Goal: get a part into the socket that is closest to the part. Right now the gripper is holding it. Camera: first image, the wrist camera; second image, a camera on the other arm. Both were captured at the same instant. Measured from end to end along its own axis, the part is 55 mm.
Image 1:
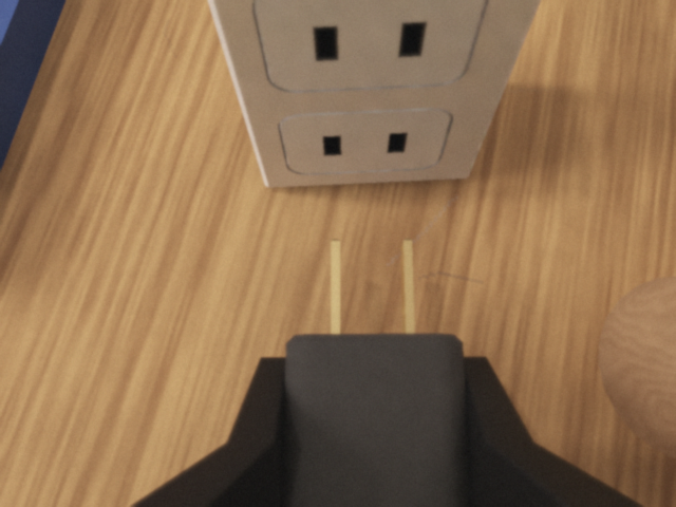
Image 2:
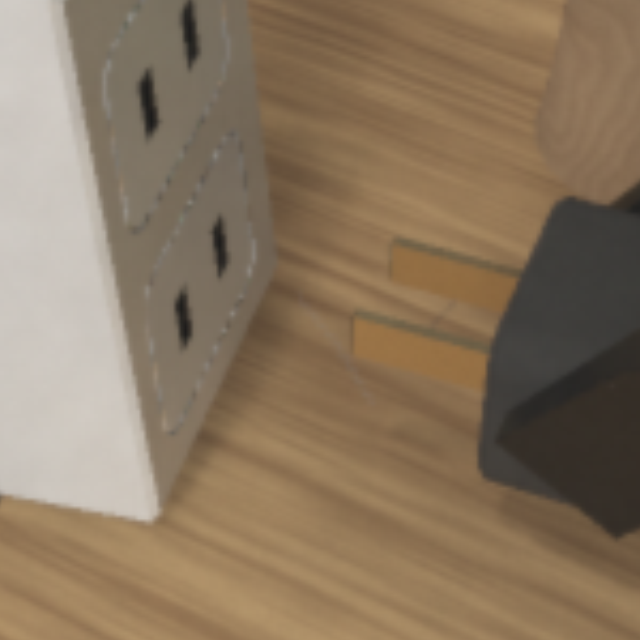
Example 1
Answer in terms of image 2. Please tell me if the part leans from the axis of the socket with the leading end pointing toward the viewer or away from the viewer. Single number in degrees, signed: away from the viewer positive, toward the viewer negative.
-2
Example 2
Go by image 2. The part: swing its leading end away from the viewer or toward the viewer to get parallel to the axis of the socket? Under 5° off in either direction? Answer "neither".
neither
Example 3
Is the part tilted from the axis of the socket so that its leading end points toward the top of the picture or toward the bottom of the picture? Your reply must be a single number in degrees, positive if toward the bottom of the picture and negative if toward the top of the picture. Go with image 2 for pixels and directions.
-5
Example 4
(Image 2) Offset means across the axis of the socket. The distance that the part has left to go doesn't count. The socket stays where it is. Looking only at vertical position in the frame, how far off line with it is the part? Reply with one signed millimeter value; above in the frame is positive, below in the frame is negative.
+1.9 mm
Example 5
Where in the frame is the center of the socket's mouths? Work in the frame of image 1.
(364, 144)
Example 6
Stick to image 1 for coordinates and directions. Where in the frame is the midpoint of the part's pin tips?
(370, 242)
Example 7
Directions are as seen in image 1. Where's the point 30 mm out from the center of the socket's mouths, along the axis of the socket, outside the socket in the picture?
(373, 293)
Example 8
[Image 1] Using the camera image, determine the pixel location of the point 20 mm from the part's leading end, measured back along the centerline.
(372, 354)
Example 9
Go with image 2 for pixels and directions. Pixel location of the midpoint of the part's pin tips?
(372, 294)
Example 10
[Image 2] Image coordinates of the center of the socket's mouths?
(202, 281)
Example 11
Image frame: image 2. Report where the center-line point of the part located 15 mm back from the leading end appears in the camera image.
(496, 328)
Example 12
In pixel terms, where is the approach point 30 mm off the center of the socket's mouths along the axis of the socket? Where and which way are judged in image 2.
(446, 324)
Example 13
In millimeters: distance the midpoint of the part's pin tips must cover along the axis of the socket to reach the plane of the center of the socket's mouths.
21.2 mm
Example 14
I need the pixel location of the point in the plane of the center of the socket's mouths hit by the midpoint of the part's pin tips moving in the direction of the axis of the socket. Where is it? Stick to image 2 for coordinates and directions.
(199, 265)
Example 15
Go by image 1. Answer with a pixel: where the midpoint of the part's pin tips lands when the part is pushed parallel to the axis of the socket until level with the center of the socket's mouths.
(364, 137)
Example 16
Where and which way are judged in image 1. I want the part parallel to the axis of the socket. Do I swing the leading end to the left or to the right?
Left
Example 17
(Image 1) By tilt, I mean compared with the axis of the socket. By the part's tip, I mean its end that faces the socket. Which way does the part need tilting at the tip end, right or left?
Left
